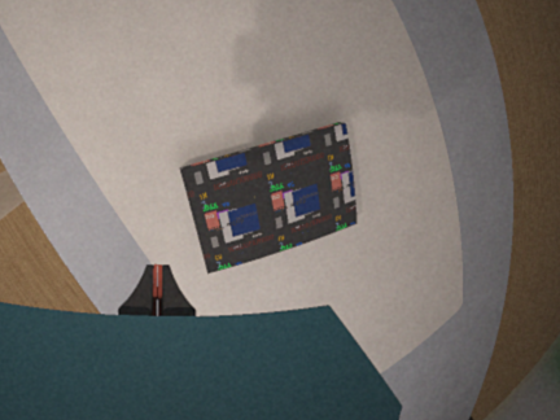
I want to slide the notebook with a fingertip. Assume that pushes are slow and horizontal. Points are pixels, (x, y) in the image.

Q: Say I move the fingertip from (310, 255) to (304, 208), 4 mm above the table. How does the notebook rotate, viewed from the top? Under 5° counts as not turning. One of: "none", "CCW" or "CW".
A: CCW
